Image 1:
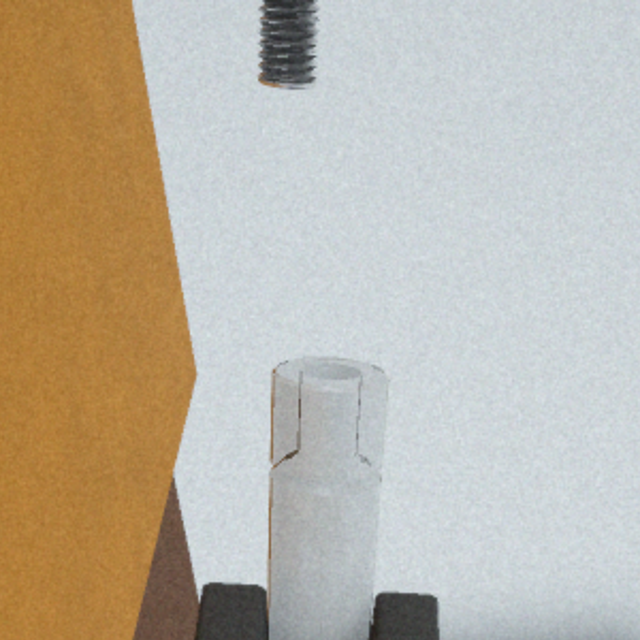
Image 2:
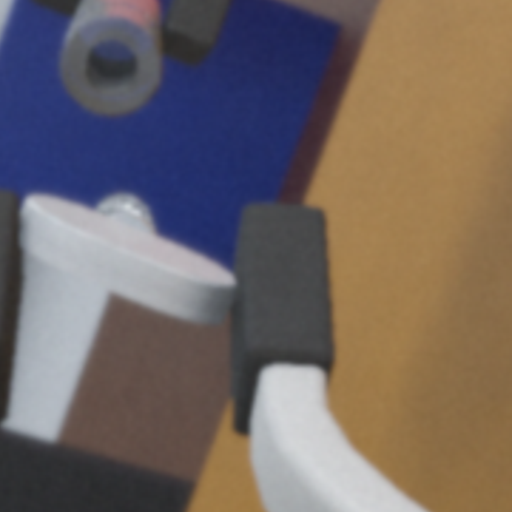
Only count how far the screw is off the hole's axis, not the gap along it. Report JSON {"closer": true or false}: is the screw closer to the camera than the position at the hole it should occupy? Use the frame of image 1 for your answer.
{"closer": false}

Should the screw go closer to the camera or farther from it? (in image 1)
Closer

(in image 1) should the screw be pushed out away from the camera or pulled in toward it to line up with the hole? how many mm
pulled in toward the camera, 9.8 mm

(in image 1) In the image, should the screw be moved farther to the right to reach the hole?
Yes

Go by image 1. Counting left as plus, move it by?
-5.4 mm

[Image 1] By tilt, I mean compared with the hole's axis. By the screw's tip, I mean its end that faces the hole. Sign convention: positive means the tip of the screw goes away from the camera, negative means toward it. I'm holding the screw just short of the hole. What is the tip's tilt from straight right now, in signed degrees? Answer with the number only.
9

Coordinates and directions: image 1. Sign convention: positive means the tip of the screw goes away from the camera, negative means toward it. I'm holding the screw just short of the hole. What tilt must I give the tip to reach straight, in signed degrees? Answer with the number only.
-9
